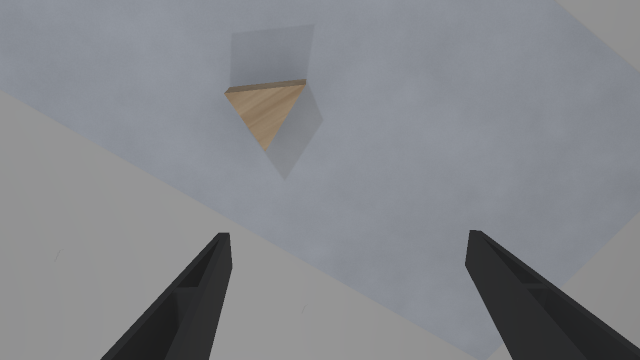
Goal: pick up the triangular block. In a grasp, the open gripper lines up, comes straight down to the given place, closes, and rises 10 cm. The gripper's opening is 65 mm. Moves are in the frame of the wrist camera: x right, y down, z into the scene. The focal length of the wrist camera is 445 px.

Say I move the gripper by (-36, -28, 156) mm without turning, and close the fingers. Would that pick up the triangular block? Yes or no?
No
